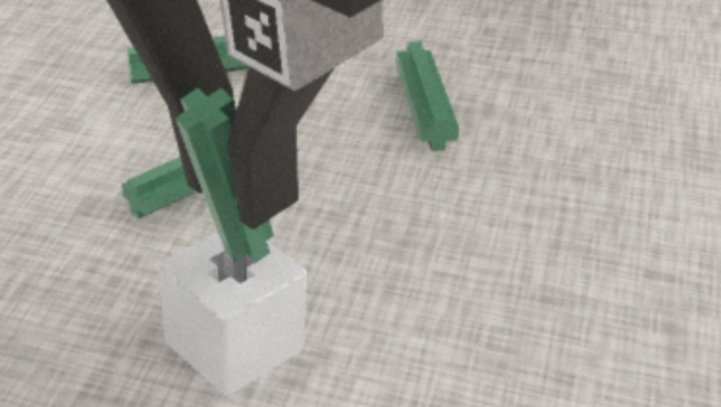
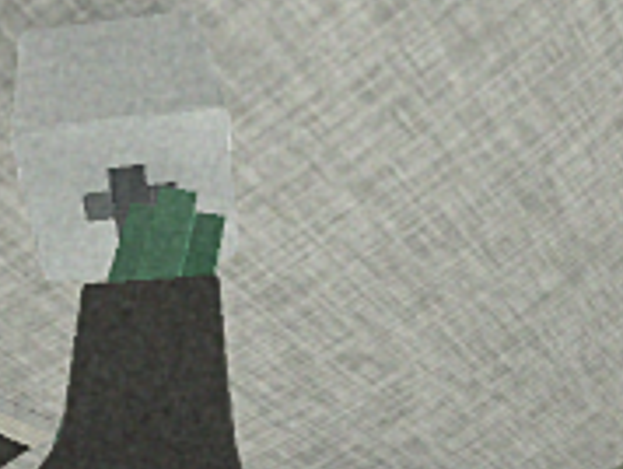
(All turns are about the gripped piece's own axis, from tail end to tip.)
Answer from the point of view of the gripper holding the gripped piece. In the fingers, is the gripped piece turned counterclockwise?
no

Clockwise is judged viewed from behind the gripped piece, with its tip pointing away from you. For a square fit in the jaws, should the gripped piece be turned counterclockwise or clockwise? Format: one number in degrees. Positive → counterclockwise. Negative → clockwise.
9
